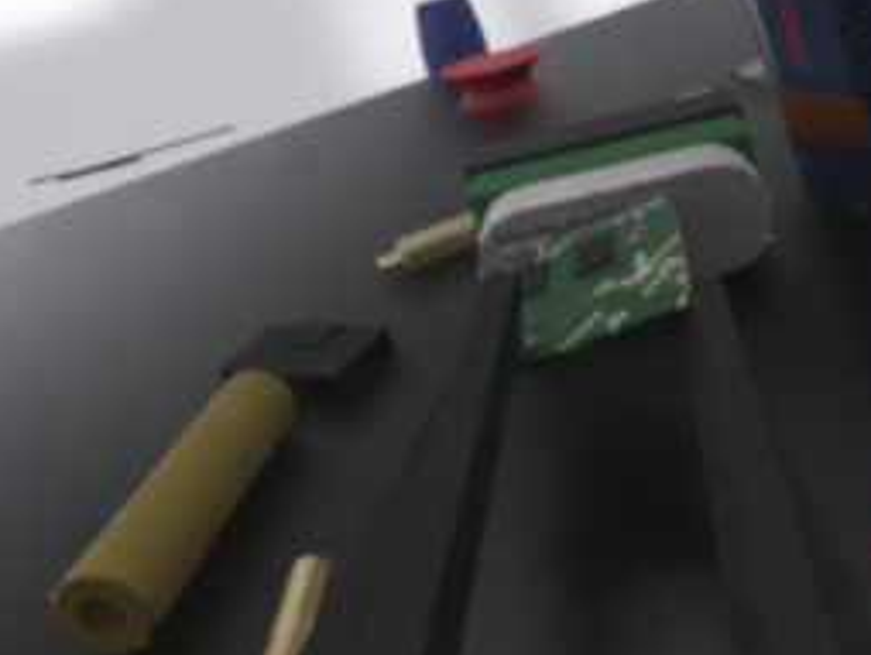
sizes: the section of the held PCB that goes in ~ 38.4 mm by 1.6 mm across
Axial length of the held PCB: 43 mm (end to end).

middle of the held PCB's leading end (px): x=587, y=229
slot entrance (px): x=586, y=224
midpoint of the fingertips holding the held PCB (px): x=603, y=298
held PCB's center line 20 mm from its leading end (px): x=583, y=276
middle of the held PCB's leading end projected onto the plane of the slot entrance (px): x=586, y=219
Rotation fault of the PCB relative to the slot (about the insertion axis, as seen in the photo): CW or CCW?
CCW
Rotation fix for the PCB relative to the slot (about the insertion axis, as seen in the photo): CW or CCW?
CW
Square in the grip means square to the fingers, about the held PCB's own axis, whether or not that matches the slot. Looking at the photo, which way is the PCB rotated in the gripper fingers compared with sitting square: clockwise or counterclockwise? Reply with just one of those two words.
counterclockwise
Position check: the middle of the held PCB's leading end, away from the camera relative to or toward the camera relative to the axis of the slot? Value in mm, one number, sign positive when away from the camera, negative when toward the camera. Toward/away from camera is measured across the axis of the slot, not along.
-1.2
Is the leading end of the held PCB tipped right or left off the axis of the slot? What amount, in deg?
right, 4°
